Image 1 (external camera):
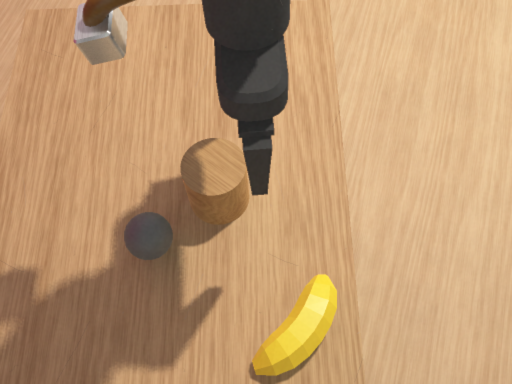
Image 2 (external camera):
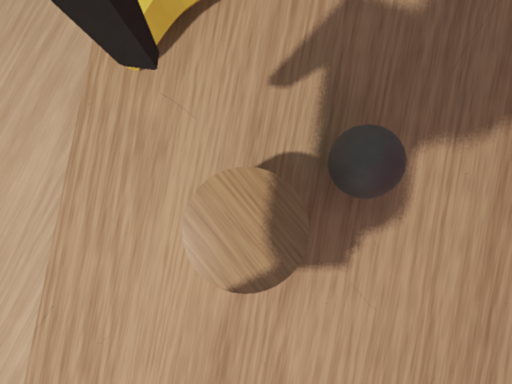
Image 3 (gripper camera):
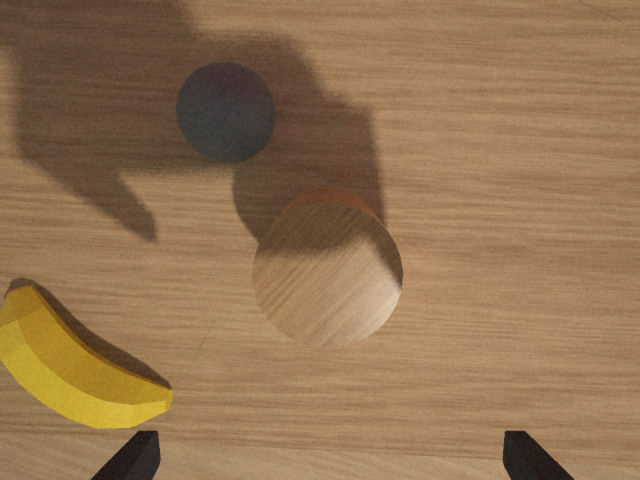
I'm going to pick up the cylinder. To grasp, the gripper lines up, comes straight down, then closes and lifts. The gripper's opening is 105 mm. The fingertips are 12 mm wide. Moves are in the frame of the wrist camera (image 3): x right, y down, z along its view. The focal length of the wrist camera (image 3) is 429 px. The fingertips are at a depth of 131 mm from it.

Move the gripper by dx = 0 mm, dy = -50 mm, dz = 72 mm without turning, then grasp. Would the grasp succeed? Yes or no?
Yes

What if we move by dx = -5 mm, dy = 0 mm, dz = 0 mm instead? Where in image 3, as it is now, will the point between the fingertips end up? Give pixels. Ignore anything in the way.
(312, 446)

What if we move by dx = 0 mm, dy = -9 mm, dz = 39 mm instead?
(327, 375)
